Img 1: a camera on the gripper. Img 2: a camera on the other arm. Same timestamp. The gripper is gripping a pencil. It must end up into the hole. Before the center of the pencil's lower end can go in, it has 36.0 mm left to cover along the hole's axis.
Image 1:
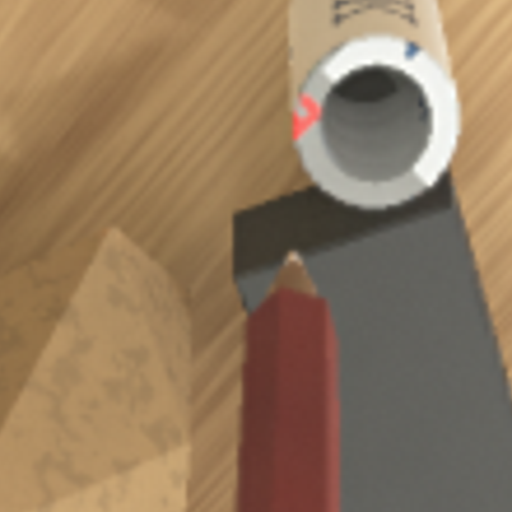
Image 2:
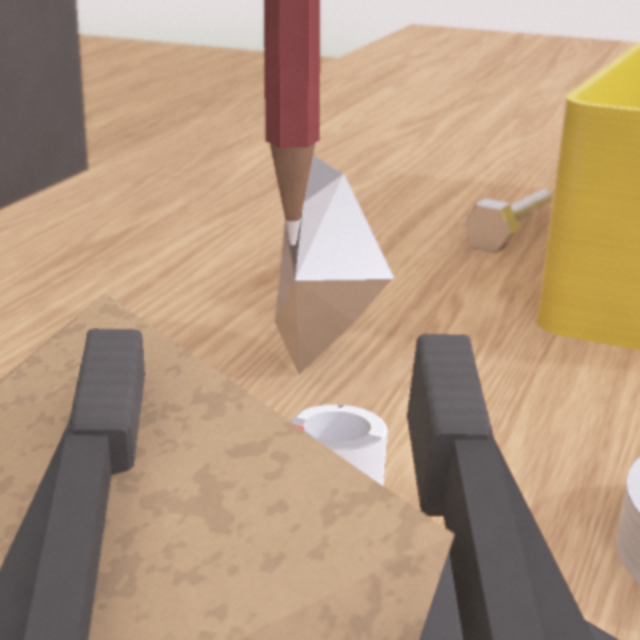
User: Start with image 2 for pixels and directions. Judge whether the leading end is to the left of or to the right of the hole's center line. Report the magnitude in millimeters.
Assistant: 9 mm left
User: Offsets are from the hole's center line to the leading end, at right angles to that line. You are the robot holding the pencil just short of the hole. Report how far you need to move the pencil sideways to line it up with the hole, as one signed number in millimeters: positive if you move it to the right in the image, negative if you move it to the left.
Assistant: +9 mm
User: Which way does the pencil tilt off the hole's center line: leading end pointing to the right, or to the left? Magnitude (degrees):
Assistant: 1 degree right
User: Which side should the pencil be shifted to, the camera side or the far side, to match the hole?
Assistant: The far side, 4 mm.
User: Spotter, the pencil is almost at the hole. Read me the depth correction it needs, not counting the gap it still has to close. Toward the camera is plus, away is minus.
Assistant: -4 mm
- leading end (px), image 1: [293, 256]
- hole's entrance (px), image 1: [376, 124]
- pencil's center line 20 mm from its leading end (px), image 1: [291, 345]
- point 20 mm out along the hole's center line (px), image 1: [384, 192]
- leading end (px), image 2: [292, 243]
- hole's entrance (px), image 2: [337, 425]
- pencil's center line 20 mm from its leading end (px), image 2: [292, 123]
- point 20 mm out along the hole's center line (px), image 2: [342, 325]
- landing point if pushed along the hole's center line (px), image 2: [289, 433]
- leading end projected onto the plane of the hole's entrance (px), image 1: [287, 126]
